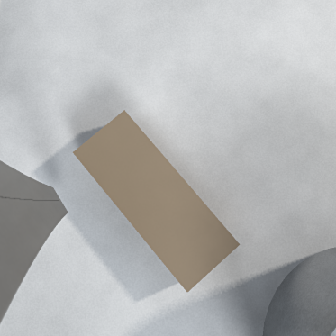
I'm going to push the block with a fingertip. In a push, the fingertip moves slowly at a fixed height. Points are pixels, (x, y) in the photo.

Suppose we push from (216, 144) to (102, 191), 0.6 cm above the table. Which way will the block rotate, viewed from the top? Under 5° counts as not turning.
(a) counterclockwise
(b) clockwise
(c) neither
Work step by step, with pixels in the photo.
In the photo, it goes mostly left.
The center of mass is at (154, 197).
The push's line passes above the center of mass.
Pushing left, above the center of mass, turns it counterclockwise.
Answer: a
